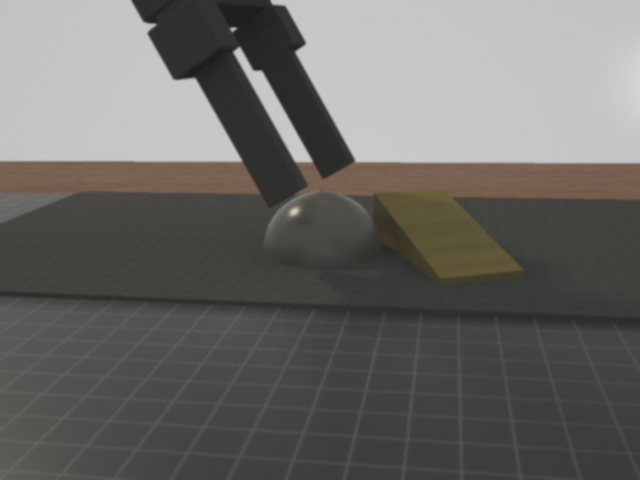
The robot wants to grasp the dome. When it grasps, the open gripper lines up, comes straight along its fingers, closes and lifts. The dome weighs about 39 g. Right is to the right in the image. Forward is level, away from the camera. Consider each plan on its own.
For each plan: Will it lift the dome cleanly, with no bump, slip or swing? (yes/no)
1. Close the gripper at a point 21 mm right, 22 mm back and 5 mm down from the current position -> no
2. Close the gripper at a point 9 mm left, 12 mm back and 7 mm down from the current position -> no
